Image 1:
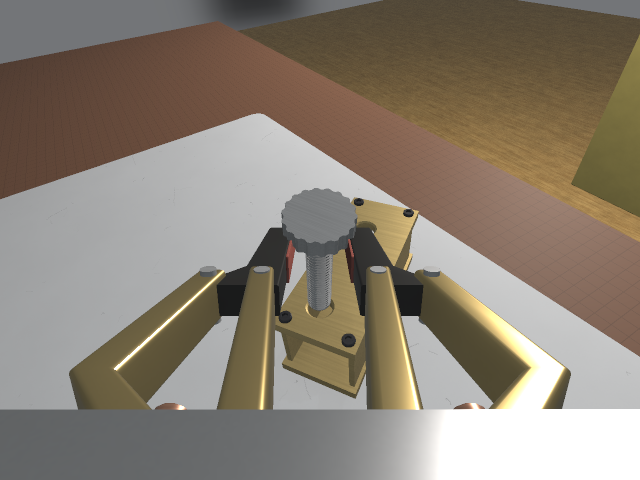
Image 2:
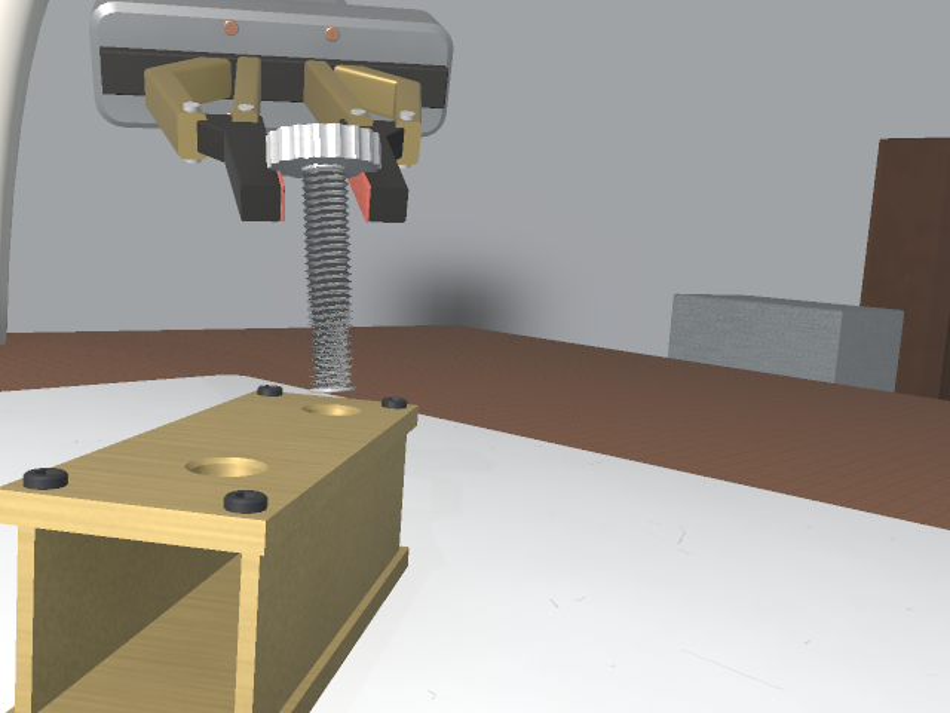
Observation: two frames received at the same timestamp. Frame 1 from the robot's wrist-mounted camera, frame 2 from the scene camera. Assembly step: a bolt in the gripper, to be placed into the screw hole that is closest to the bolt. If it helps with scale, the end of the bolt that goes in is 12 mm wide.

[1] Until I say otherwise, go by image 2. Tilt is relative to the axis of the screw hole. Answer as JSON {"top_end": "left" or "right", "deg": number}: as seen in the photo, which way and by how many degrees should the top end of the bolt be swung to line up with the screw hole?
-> {"top_end": "right", "deg": 5}
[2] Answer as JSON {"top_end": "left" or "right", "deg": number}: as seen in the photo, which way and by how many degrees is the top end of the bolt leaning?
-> {"top_end": "left", "deg": 5}
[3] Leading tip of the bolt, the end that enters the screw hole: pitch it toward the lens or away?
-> Away
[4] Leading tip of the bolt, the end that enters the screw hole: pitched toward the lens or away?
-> Toward the lens
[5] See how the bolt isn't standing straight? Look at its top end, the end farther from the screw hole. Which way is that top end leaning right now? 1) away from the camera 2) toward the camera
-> 1
